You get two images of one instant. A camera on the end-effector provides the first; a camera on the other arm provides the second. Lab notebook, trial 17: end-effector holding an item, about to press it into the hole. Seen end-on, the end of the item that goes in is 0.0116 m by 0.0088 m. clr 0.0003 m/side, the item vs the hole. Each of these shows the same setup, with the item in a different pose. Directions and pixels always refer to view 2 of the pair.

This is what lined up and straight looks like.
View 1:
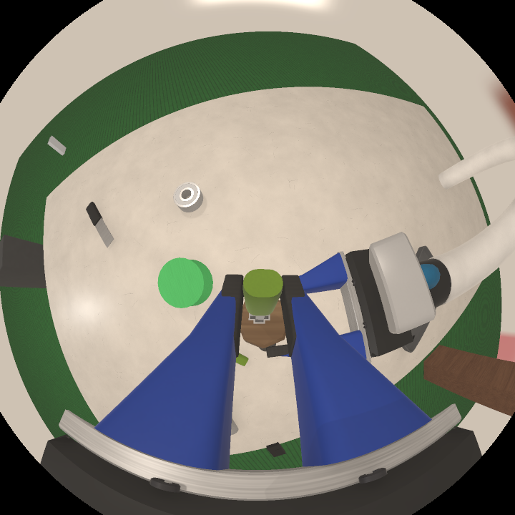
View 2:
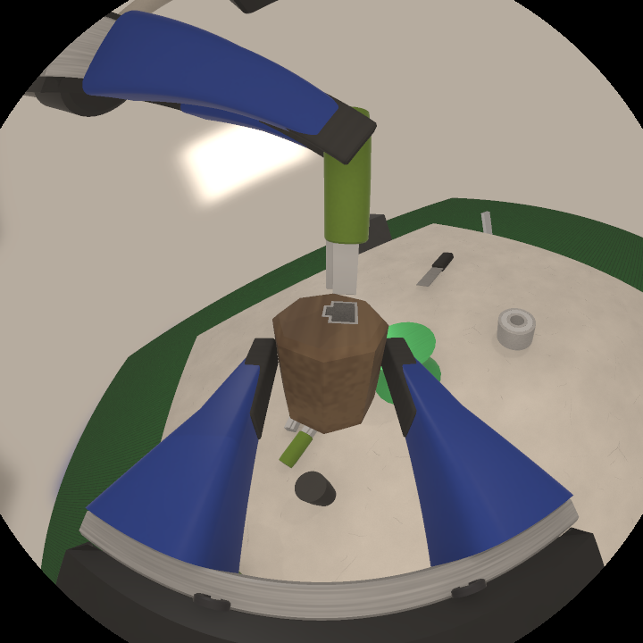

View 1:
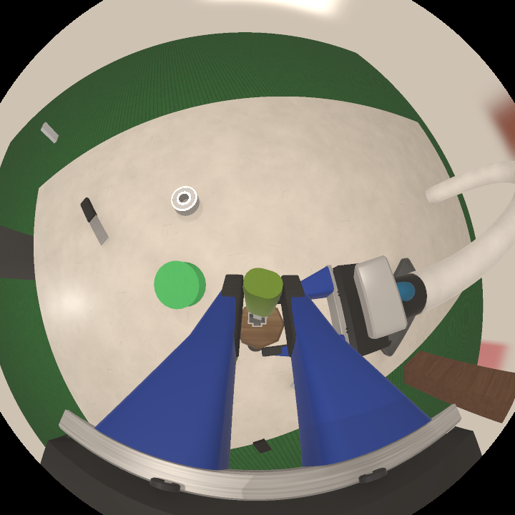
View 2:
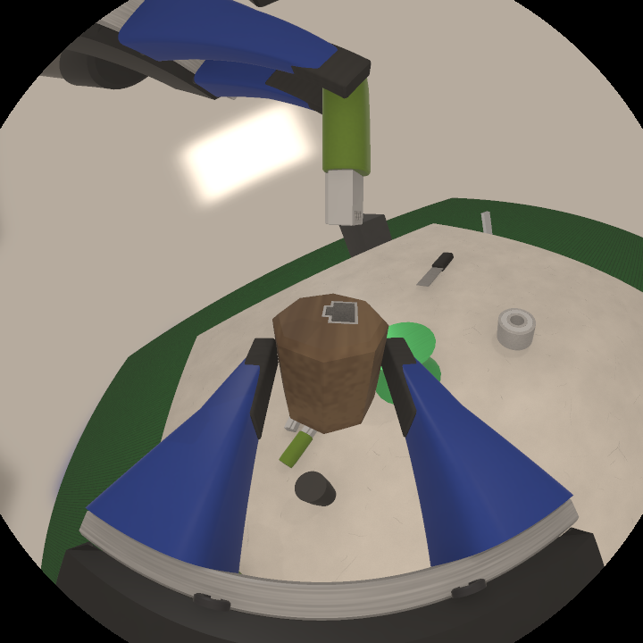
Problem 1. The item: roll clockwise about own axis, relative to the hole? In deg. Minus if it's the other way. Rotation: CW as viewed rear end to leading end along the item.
17

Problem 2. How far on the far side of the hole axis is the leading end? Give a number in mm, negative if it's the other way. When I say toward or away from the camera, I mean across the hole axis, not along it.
1.6
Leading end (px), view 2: [346, 224]

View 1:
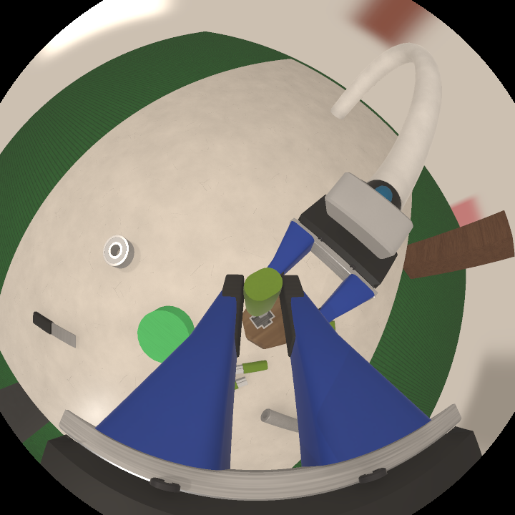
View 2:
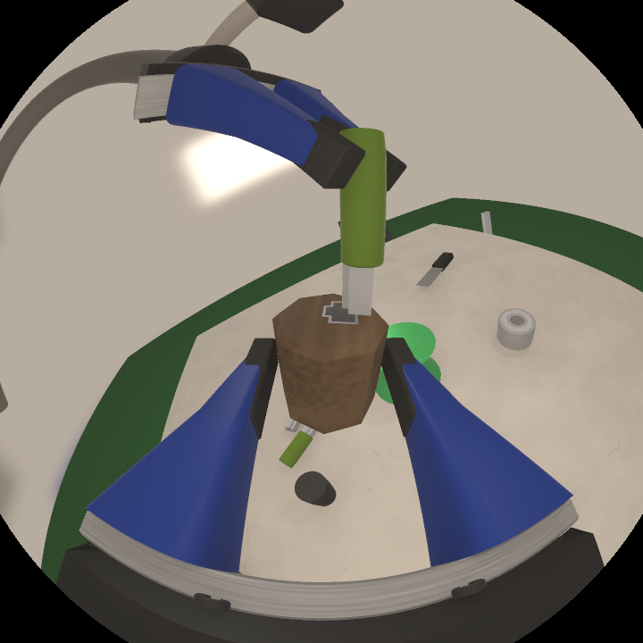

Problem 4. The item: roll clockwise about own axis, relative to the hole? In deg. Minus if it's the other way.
5

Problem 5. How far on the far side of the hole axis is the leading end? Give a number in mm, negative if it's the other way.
-0.9
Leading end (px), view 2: [360, 306]

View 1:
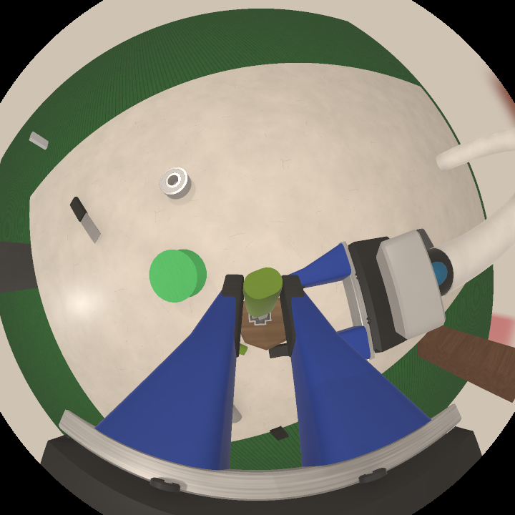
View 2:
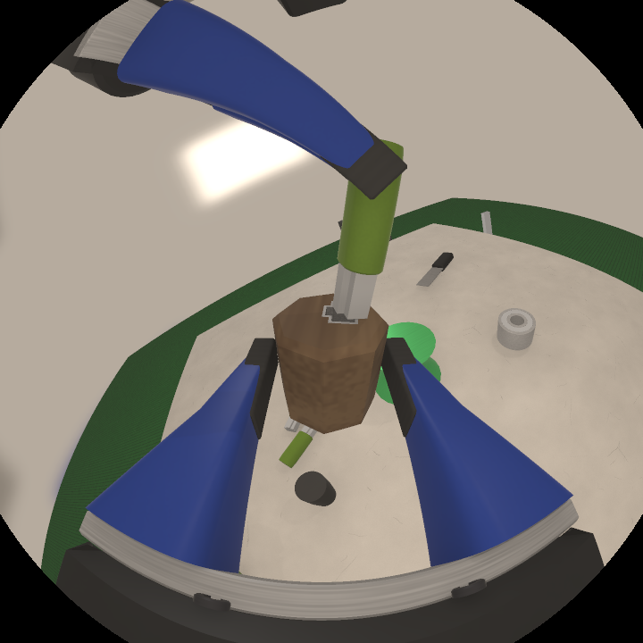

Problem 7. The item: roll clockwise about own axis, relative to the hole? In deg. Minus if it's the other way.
-20
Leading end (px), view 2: [350, 309]
